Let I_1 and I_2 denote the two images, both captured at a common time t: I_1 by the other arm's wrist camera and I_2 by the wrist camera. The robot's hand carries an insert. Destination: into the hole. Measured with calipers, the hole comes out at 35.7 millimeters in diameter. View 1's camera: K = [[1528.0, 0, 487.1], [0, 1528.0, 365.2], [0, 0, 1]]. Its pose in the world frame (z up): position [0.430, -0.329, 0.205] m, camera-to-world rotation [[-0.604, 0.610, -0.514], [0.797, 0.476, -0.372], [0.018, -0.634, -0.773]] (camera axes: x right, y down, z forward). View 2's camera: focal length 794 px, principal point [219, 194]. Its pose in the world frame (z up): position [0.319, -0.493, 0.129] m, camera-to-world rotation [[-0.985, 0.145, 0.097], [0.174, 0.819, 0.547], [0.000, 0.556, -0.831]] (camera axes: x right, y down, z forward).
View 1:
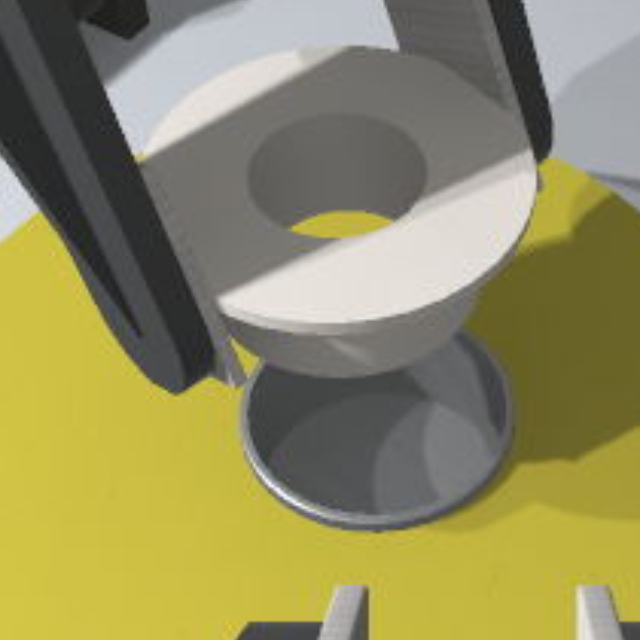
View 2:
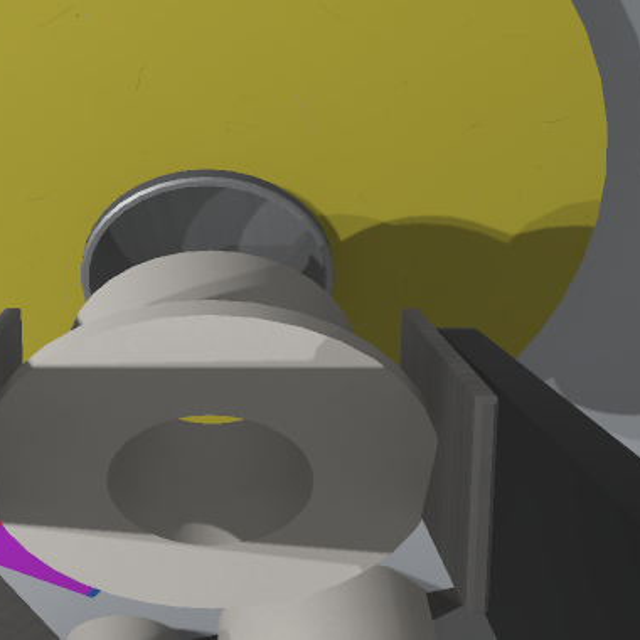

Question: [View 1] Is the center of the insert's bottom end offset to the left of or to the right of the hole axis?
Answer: Left
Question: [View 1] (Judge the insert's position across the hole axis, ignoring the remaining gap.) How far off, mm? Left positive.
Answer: 3.0 mm
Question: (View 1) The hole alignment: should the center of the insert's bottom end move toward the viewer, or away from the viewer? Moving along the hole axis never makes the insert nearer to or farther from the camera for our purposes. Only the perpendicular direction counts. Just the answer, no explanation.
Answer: Toward
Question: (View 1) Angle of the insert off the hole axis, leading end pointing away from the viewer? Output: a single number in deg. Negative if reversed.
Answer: 0
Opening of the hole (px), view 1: [377, 406]
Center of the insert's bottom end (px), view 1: [345, 270]
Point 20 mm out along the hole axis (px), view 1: [371, 311]
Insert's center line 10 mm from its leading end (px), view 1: [340, 215]
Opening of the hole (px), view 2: [207, 285]
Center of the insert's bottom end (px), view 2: [211, 364]
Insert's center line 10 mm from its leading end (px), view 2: [210, 429]
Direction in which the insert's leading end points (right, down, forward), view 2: [0.00, -0.56, 0.83]
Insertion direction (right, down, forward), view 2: [0.00, -0.56, 0.83]
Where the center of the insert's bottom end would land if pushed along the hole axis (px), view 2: [212, 253]
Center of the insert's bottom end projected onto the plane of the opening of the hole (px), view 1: [353, 378]
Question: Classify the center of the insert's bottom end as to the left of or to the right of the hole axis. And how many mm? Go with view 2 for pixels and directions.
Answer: 0.7 mm right
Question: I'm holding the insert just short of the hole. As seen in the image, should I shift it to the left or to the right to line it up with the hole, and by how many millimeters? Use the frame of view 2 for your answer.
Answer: To the left, 0.7 mm
